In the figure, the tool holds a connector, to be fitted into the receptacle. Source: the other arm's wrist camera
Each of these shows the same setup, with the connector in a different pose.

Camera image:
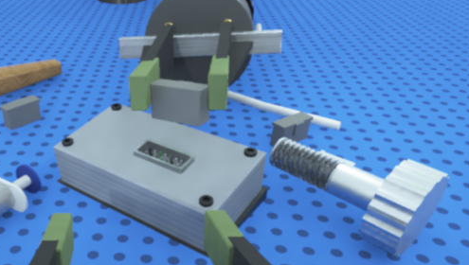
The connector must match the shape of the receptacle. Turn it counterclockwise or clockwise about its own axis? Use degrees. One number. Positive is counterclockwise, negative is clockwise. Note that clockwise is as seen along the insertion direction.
0
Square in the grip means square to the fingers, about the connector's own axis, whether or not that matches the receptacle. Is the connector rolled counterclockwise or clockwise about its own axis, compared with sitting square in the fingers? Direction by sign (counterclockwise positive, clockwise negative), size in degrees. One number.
-28
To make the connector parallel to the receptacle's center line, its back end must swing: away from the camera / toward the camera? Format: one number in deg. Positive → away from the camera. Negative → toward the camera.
-13
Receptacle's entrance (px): (163, 153)
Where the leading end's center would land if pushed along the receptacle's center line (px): (180, 160)

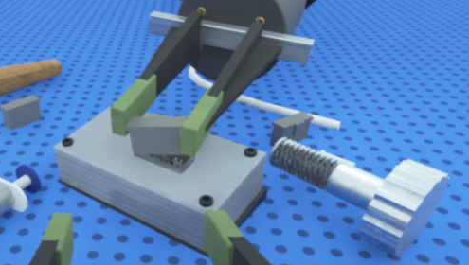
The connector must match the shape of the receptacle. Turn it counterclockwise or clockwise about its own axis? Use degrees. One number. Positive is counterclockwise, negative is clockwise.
-22
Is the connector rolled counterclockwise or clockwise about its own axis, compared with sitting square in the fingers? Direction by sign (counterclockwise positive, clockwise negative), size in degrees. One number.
11
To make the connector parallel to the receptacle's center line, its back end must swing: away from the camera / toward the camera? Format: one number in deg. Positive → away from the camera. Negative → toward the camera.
-4
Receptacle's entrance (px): (163, 153)
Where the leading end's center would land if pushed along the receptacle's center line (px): (160, 155)

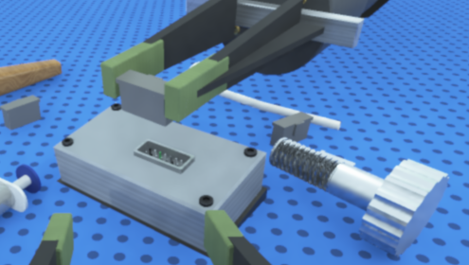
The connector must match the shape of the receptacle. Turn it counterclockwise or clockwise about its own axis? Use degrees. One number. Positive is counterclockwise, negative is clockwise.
3
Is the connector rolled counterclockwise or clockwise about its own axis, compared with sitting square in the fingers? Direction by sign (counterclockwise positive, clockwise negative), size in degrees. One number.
0
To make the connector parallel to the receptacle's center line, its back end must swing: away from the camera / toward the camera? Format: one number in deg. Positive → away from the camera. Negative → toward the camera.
0
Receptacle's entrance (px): (163, 153)
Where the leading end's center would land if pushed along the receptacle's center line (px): (152, 162)

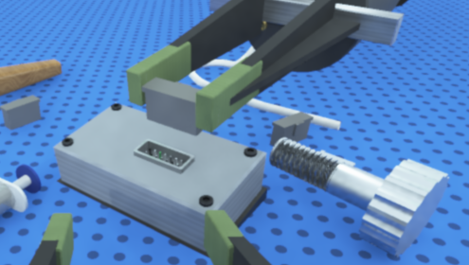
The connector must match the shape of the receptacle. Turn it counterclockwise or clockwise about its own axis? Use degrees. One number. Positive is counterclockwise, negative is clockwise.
0
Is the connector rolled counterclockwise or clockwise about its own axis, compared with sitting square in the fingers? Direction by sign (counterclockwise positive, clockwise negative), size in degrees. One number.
3
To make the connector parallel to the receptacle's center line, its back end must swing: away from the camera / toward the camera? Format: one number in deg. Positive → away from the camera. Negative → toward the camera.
0
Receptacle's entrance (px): (163, 153)
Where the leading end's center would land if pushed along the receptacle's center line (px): (177, 173)
